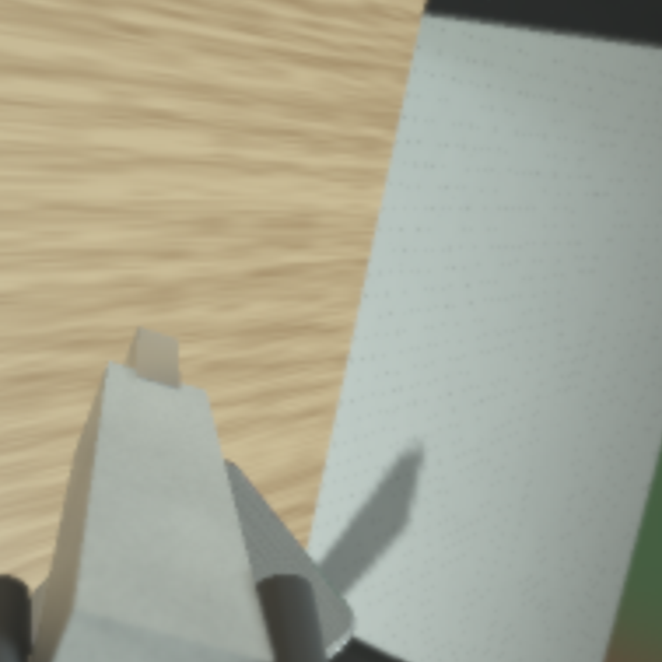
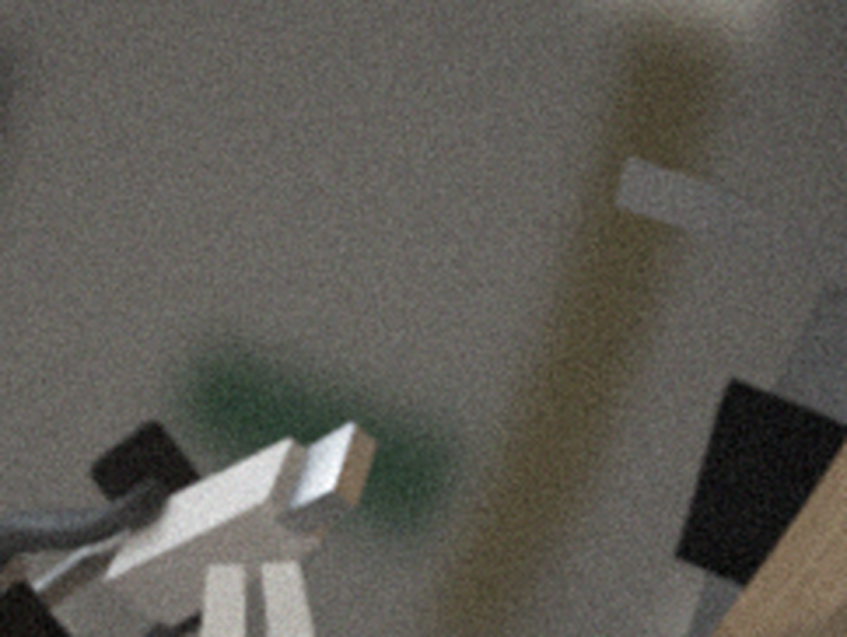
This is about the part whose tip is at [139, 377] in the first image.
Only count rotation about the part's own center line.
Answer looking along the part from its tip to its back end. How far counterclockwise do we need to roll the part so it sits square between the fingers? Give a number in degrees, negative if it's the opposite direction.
-19
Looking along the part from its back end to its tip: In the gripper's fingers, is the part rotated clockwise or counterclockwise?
clockwise
